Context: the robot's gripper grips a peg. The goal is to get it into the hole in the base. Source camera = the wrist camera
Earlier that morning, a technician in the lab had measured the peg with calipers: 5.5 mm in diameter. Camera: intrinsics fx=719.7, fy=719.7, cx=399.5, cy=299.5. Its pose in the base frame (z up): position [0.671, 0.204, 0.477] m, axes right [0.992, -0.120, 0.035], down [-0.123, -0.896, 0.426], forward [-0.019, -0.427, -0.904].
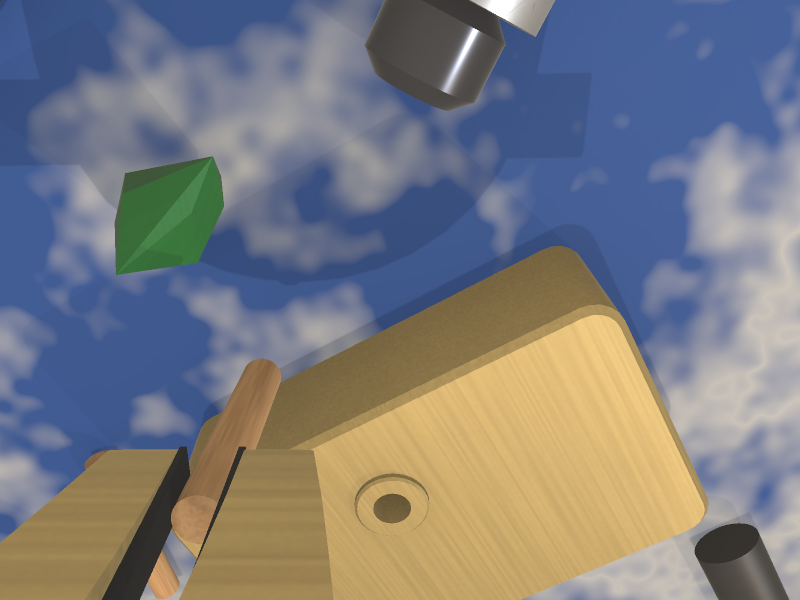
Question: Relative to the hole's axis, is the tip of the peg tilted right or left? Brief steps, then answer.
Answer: Tip at (262, 376)
30 mm back along its center line: (212, 488)
If it were straight, that would be at (223, 522)
The difference has a component of 11.6 px left
At about 9.56 px/mm, that's 11.6 / 9.56 = 1.2 mm
Its rear end leans asin(1.2 / 30) = 2° that way, so its tip points right
Answer: Right
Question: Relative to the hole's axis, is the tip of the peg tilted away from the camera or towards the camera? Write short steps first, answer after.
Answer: Tip at (262, 376)
30 mm back along its center line: (212, 488)
If it were straight, that would be at (223, 522)
The difference has a component of 30.4 px towards the camera
At about 7.36 px/mm, that's 30.4 / 7.36 = 4.1 mm
Its rear end leans asin(4.1 / 30) = 8° that way, so its tip points away from the camera
Answer: Away
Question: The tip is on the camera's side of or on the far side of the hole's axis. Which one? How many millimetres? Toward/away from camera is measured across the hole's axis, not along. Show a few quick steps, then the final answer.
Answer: Tip at (262, 376), hole at (392, 508)
Gap along the axis ≈ 1.4 mm
Pushed straight in, it lands at (263, 371)
Its miss has a component of 128.1 px towards the camera
Scale that way ≈ 5.29 px/mm
Offset = 128.1 / 5.29 = 24.2 mm
Answer: Camera's side, 24.2 mm
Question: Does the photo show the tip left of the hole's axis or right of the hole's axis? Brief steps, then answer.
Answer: Tip at (262, 376), hole at (392, 508)
Gap along the axis ≈ 1.4 mm
Pushed straight in, it lands at (263, 371)
Its miss has a component of 139.2 px left
Scale that way ≈ 6.48 px/mm
Offset = 139.2 / 6.48 = 21.5 mm
Answer: Left
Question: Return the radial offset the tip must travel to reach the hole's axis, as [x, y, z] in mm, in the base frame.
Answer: [15.4, -28.5, 0.0]
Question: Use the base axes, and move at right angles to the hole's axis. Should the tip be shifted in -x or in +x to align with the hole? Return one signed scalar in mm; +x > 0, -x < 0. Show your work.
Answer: Move right ≈ 21.5 mm, along [0.97, -0.23, 0.00]
Move away from the camera ≈ 24.2 mm, along [-0.23, -0.97, 0.00]
x: 21.5 × 0.97 + 24.2 × -0.23 = 15.3 mm
Answer: 15.3
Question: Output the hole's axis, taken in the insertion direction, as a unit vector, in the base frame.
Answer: [0.00, 0.00, -1.00]
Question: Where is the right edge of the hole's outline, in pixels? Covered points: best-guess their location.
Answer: (410, 509)
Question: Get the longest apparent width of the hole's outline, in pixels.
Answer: 38 px
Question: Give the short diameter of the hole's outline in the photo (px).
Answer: 29 px
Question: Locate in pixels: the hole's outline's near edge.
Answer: (394, 493)
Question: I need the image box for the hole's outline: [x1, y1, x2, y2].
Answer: [373, 493, 410, 523]
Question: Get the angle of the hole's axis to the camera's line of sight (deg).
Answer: 41°
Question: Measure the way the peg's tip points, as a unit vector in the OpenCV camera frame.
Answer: [-0.01, -0.29, 0.96]
